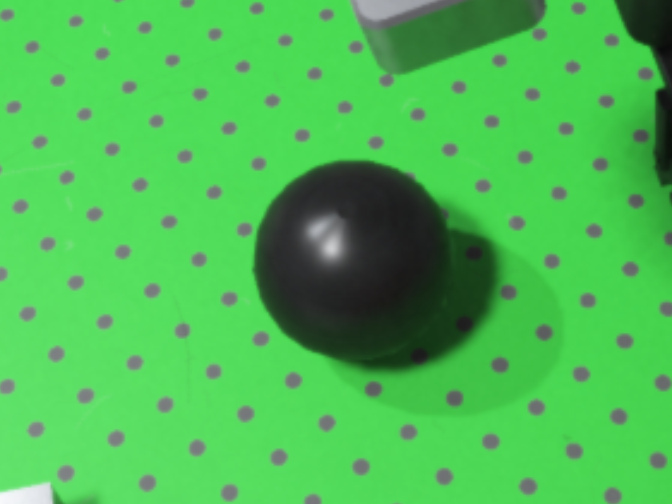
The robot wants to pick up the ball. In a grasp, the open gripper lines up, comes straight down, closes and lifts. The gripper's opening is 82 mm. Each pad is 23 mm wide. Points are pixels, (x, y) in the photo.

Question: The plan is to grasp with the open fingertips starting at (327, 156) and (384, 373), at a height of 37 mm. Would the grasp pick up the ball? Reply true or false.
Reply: true
